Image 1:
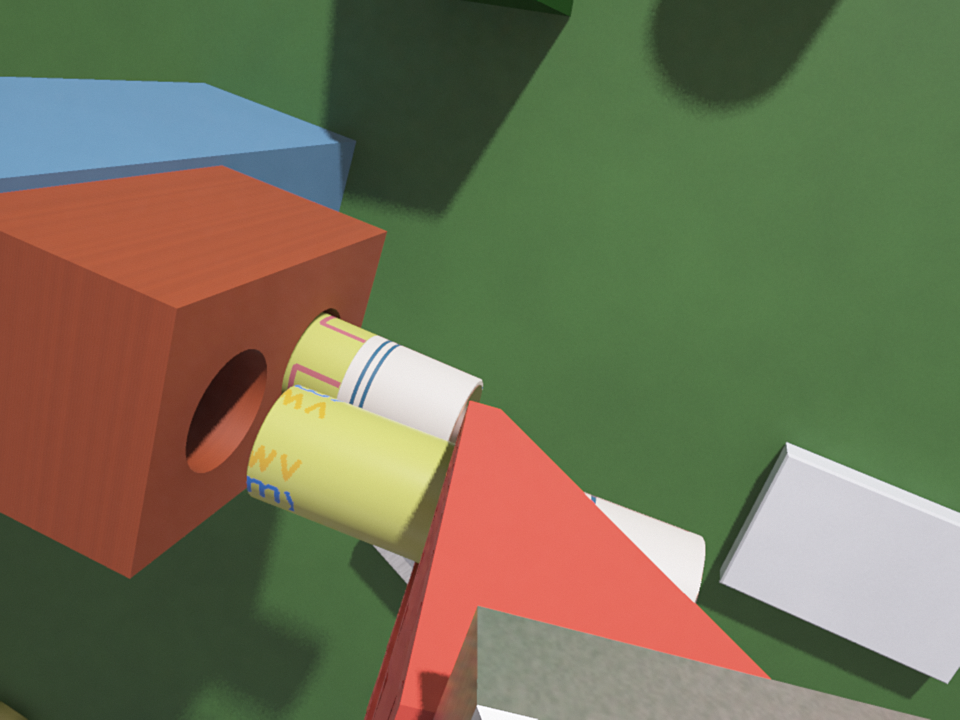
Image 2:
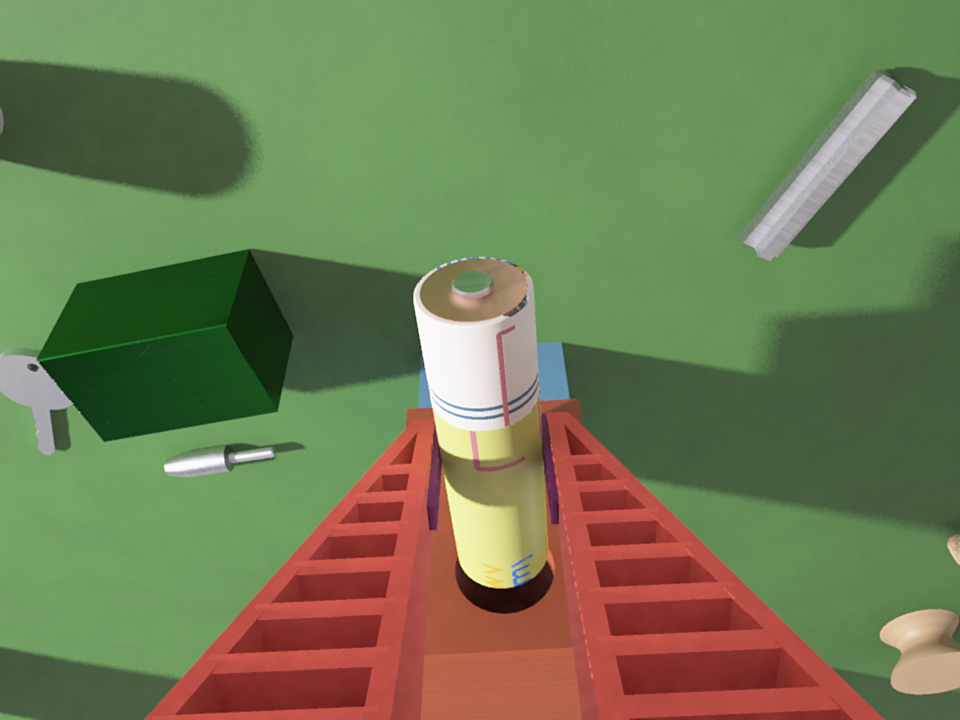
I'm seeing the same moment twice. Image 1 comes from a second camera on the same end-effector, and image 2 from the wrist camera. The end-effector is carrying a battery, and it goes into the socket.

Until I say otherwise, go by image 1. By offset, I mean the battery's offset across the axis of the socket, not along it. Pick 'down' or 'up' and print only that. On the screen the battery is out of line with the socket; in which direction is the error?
down
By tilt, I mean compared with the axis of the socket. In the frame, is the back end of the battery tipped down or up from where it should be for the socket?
up
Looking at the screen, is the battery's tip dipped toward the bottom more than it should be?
Yes
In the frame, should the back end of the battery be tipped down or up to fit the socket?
down
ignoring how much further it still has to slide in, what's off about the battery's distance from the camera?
it's too close
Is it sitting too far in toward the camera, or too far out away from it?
Too far in toward the camera
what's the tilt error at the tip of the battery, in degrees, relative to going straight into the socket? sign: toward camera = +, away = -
+2°
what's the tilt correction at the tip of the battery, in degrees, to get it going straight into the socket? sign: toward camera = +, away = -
-2°
